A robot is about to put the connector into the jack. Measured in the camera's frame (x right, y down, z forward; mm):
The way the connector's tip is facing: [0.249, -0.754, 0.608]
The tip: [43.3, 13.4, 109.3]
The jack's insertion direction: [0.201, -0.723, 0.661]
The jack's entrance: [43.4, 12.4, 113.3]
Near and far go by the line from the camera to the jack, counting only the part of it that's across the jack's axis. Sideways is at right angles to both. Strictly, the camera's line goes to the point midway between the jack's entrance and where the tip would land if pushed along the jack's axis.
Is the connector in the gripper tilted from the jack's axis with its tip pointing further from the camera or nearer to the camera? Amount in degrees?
nearer, 2°

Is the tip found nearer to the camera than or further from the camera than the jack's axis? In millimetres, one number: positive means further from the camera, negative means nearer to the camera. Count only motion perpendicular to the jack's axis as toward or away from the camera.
-2.0

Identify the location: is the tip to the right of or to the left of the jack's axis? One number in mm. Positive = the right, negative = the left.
1.3

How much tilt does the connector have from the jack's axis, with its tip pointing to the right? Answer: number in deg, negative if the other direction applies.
4
